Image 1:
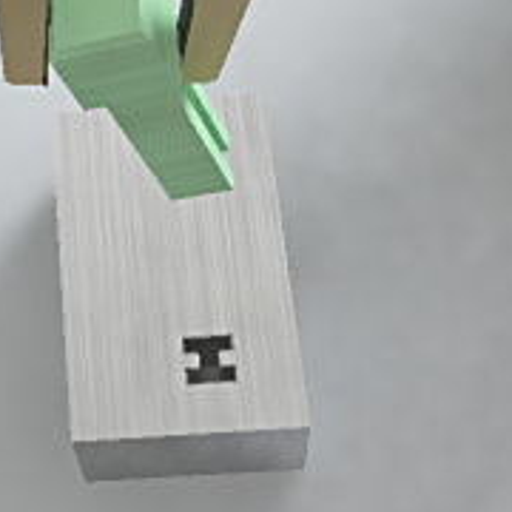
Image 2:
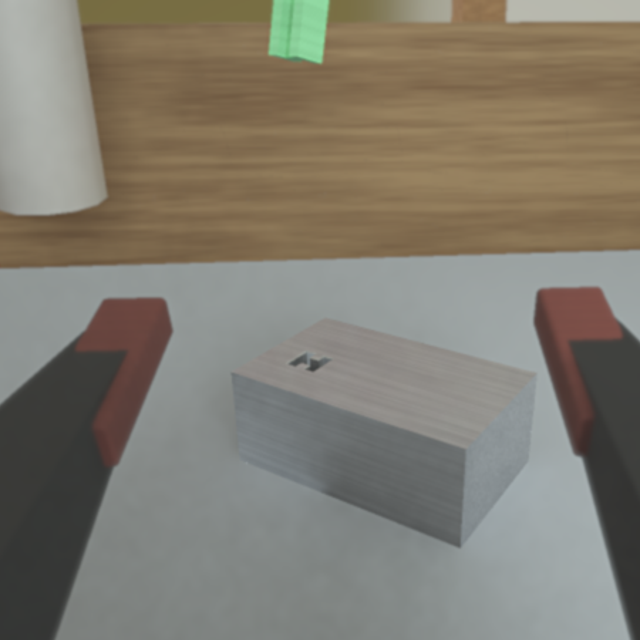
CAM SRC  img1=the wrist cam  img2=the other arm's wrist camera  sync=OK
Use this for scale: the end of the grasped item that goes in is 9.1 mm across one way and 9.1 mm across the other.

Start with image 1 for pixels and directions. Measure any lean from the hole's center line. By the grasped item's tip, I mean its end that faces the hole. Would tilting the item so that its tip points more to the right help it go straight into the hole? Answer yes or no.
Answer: no
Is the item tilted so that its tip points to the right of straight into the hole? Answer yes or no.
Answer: yes
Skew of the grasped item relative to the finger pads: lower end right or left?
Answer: right
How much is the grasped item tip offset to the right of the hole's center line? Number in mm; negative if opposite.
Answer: 0
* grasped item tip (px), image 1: [200, 167]
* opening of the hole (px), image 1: [209, 359]
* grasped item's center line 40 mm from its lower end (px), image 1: [111, 28]
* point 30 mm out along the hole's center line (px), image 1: [206, 301]
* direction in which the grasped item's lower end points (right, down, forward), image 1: [0.44, 0.43, 0.79]
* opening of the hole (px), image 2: [309, 360]
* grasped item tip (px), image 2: [295, 59]
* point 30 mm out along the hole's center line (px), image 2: [305, 262]
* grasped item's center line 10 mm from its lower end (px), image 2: [299, 15]
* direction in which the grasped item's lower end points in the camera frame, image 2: [-0.14, 0.96, 0.23]
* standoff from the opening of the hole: 82 mm
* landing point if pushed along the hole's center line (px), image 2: [309, 361]
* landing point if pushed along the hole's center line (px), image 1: [210, 359]
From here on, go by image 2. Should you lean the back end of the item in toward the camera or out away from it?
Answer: toward
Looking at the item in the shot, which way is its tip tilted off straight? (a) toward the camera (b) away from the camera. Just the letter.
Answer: a
